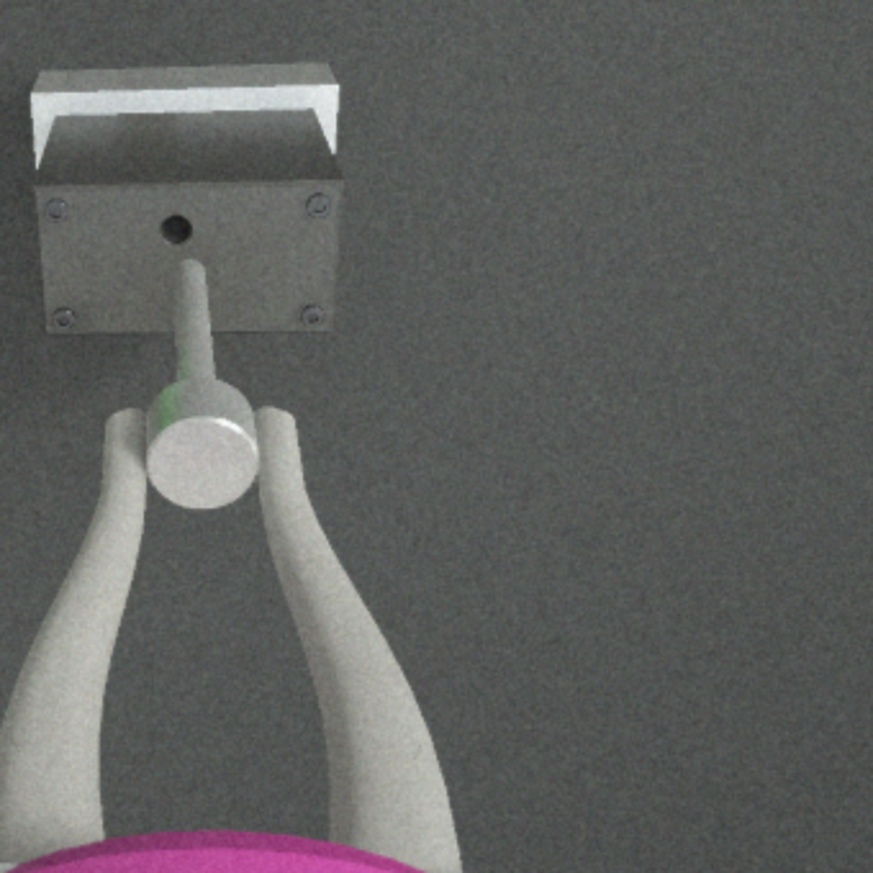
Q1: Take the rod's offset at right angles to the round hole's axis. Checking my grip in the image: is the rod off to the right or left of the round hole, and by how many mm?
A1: Right, 2.7 mm

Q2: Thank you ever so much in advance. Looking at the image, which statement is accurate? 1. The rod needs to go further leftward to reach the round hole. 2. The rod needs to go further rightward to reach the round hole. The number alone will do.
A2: 1

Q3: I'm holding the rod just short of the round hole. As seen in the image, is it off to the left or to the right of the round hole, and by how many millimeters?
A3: To the right, 2.7 mm
